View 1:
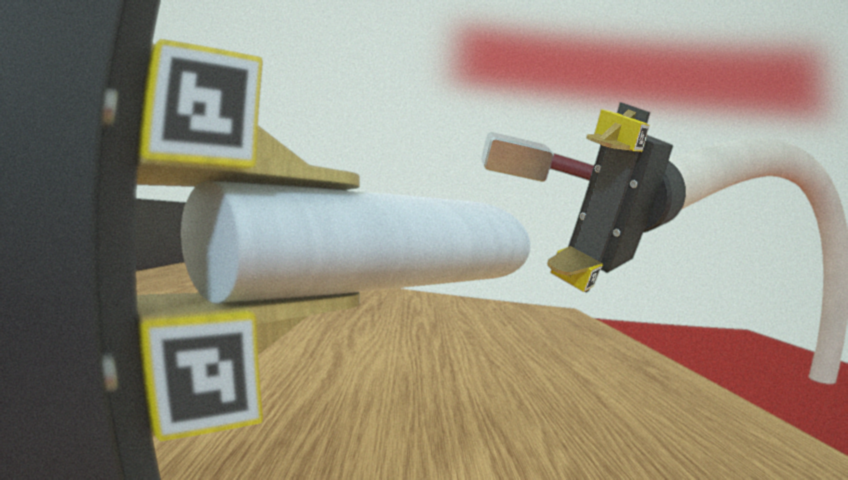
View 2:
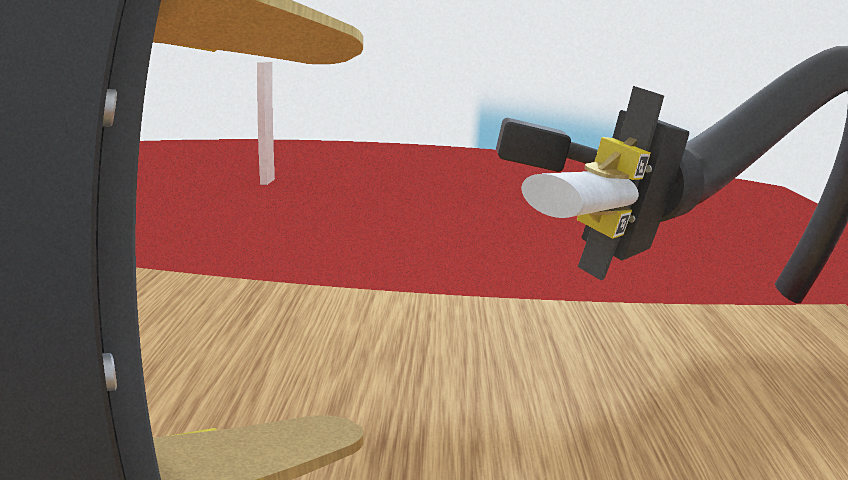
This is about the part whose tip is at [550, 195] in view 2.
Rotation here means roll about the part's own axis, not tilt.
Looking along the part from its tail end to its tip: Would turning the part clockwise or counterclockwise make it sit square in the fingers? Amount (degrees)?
counterclockwise, 7°
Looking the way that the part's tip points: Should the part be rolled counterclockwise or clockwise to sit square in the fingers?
counterclockwise
